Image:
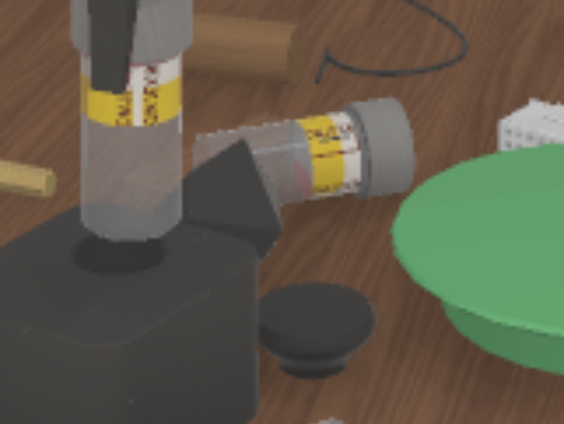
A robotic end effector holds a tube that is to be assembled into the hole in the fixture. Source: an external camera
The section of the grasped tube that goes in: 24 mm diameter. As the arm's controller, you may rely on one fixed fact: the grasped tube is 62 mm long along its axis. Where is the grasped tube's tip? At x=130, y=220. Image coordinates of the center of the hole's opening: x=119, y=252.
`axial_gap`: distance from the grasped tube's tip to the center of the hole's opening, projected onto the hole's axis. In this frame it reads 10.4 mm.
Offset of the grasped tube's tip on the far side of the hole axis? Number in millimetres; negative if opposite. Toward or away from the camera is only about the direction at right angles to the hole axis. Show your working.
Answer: Tip at x=130, y=220, hole at x=119, y=252
Gap along the axis ≈ 10.4 mm
Pushed straight in, it lands at x=131, y=258
Its miss has a component of 7.4 px toward the camera
Scale that way ≈ 1.81 px/mm
Offset = 7.4 / 1.81 = 4.1 mm
Answer: -4.1

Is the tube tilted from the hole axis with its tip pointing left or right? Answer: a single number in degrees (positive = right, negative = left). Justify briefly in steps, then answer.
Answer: Tip at x=130, y=220
30 mm back along its center line: x=132, y=107
If it were straight, that would be at x=128, y=106
The difference has a component of 3.8 px right
At about 4.15 px/mm, that's 3.8 / 4.15 = 0.9 mm
Its tail end leans asin(0.9 / 30) = 2° that way, so its tip points left
Answer: -2
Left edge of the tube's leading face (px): x=86, y=221
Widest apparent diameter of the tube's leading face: 88 px
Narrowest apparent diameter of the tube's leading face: 41 px
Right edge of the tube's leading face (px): x=174, y=218
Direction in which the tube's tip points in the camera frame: [-0.04, 0.97, 0.25]
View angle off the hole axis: 64 degrees
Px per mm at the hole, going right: 4.1
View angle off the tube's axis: 63 degrees
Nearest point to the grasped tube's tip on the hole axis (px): x=118, y=213
